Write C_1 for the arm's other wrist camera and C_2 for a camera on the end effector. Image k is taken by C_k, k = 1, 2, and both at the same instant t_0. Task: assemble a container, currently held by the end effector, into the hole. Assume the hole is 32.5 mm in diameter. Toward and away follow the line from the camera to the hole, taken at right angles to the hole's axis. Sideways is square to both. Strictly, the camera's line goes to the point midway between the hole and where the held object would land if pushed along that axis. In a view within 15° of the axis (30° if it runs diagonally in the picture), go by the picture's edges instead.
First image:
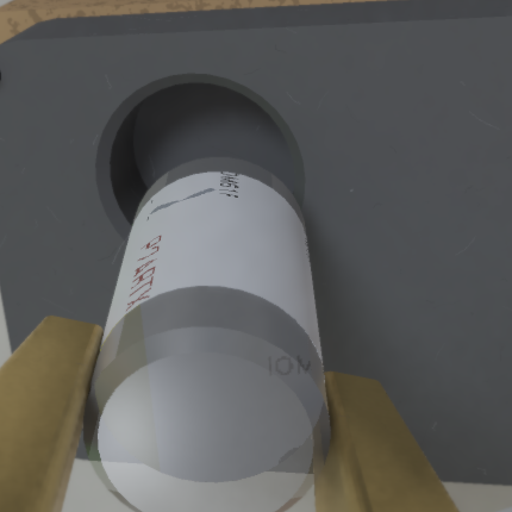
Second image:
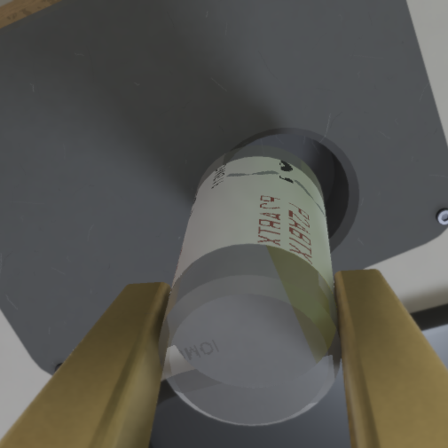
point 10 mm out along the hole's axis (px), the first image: (185, 200)
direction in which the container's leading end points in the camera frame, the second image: [0.07, -0.47, 0.88]
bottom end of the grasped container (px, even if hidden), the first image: (219, 235)
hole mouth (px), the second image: (283, 203)
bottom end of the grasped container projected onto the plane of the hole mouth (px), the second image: (254, 188)
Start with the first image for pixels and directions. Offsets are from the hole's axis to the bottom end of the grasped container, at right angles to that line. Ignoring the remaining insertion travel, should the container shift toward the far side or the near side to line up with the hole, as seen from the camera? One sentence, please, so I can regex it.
It should shift toward the near side.
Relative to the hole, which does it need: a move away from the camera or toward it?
toward
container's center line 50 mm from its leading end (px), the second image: (250, 326)
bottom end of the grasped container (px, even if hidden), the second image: (259, 202)
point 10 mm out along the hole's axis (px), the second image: (290, 219)
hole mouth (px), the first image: (198, 180)
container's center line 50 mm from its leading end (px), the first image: (208, 398)
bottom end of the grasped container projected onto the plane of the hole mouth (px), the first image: (228, 215)
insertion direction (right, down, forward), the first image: [0.23, -0.45, 0.86]
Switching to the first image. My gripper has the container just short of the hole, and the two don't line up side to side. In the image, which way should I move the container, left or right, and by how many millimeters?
Left, 7.5 mm
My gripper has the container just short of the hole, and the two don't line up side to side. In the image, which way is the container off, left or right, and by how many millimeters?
Right, 7.5 mm
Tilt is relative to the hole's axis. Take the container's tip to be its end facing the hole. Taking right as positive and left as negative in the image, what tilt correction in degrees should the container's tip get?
8.5°
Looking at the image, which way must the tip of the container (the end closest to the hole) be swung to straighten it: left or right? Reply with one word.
right
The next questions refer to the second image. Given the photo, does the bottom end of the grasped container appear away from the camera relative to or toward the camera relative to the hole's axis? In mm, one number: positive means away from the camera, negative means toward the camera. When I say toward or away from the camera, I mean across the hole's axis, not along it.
-6.3
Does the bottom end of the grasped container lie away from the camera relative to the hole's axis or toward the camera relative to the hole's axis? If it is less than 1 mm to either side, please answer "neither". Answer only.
toward
